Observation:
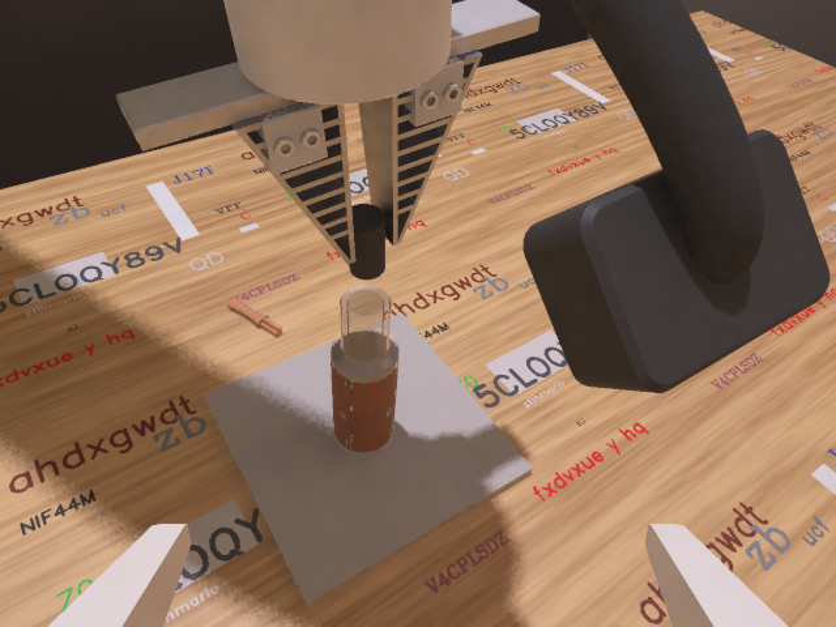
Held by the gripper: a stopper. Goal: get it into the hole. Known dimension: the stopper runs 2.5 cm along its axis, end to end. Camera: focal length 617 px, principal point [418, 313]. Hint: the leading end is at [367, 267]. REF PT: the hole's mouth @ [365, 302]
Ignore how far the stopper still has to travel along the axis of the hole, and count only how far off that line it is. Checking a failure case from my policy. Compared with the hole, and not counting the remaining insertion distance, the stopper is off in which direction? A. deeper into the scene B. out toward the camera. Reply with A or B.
B
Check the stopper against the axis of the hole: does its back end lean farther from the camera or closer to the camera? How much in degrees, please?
Closer, 2°
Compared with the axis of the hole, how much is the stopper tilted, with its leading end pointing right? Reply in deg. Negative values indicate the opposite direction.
5
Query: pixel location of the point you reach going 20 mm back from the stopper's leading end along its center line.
[363, 228]
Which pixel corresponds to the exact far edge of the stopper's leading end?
[367, 255]
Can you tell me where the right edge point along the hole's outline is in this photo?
[384, 302]
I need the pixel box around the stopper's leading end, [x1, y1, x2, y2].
[349, 255, 385, 280]
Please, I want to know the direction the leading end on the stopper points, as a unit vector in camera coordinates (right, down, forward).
[0.01, 0.66, 0.75]
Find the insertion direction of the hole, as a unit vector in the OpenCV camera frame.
[-0.07, 0.69, 0.72]
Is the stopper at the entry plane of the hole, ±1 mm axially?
No
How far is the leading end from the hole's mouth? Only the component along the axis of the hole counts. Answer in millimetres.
23 mm
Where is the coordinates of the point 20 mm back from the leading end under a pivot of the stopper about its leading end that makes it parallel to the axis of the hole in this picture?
[368, 226]
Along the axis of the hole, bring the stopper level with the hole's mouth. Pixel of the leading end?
[366, 307]
